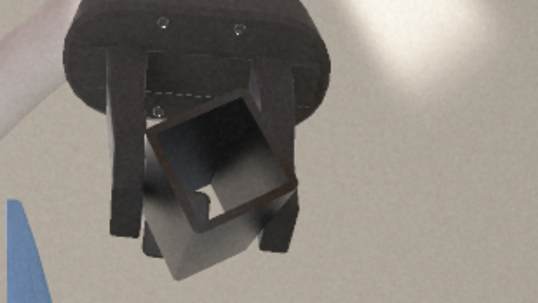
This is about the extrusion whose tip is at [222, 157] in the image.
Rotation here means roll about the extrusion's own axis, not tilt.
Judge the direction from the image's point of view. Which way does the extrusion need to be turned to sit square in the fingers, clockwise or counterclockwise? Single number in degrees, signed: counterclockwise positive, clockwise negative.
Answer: -30
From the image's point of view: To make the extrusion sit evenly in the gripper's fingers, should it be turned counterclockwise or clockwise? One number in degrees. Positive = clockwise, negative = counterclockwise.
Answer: 30
